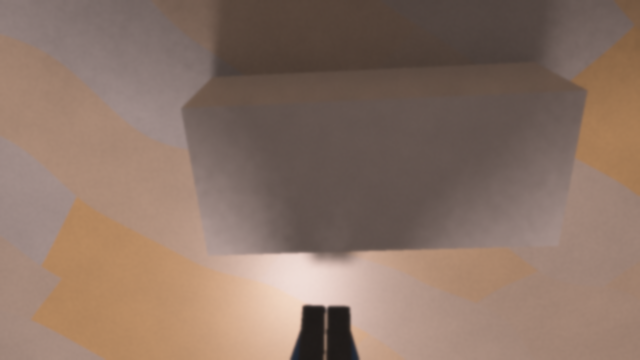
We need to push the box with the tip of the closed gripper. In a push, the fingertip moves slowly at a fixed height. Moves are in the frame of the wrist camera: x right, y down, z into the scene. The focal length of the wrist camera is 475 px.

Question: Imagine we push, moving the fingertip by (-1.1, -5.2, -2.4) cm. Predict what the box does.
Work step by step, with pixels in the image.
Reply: The push goes from (326, 318) to (264, 68).
In the image, it goes mostly up.
The center of mass is at (375, 156). Projected to the push's height, it's at (376, 163).
The push's line passes left of the center of mass.
Pushing up, left of the center of mass, turns it clockwise.
Answer: It slides, and turns clockwise by about 50° (seen from above).
